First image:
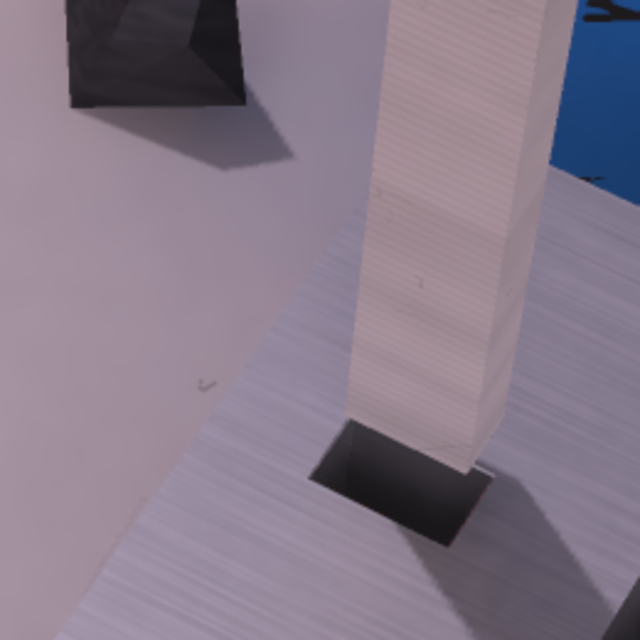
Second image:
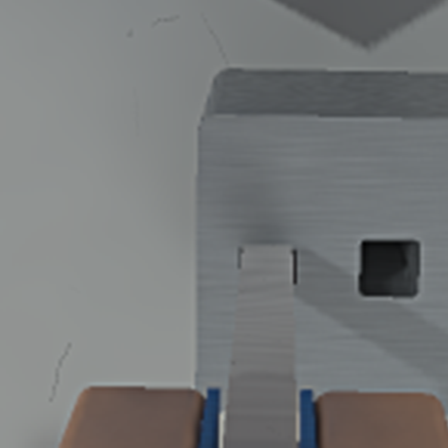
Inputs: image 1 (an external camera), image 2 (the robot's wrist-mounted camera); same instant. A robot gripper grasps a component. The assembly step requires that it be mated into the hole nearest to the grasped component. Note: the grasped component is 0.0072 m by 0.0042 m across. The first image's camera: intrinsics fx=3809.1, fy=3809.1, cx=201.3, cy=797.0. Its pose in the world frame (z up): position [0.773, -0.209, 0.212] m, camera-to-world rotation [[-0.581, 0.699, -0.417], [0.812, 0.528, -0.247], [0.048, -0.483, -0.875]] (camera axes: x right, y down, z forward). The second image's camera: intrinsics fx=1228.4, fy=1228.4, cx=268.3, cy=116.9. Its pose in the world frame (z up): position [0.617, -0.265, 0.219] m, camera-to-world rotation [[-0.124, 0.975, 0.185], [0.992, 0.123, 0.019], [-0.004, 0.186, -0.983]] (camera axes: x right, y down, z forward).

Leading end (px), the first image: (424, 416)
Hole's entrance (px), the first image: (401, 476)
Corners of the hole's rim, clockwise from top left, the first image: (356, 408), (493, 475), (447, 546), (310, 477)
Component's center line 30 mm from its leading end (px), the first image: (477, 47)
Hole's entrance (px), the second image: (267, 266)
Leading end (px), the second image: (267, 259)
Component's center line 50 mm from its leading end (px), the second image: (261, 413)
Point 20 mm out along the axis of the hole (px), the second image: (267, 312)
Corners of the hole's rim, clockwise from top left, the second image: (240, 248), (295, 249), (295, 283), (239, 282)
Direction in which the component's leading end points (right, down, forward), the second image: [0.01, -0.21, 0.98]
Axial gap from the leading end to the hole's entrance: 3.1 mm
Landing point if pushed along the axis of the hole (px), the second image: (267, 253)
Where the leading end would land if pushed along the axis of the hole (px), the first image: (418, 449)
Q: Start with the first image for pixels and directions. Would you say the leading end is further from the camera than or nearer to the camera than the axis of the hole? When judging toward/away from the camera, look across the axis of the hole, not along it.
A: Further
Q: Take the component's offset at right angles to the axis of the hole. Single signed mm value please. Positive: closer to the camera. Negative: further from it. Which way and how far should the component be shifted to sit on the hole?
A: 1.9
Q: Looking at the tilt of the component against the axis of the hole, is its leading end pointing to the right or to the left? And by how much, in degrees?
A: Right, 1 degree
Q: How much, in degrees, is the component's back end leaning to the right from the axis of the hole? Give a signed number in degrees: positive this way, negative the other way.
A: -1
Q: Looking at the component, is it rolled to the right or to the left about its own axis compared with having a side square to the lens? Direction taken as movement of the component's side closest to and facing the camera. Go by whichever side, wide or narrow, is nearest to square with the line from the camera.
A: Left
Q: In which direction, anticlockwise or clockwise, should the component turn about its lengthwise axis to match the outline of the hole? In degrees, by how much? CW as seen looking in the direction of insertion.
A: 0 degrees
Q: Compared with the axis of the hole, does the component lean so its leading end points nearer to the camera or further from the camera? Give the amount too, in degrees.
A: Further, 1 degree
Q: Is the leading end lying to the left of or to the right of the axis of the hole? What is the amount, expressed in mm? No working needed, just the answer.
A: Right, 0.6 mm
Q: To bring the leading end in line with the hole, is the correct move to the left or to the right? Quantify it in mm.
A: Left, 0.6 mm
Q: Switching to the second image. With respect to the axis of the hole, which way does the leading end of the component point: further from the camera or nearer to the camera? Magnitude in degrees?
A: Nearer, 1 degree
